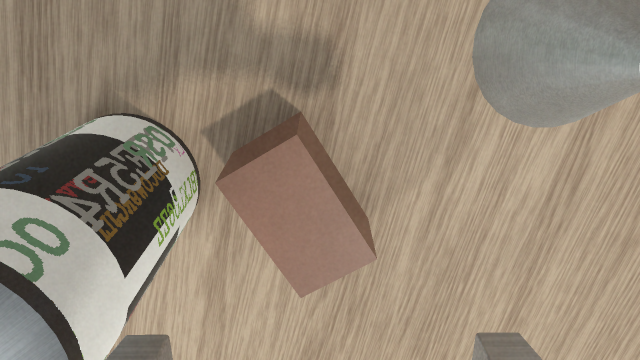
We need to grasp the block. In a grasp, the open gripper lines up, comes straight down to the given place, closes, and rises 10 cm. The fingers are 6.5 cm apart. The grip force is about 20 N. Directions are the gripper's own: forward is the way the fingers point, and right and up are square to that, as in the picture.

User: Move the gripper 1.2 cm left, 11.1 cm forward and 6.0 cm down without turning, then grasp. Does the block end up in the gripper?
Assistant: No.
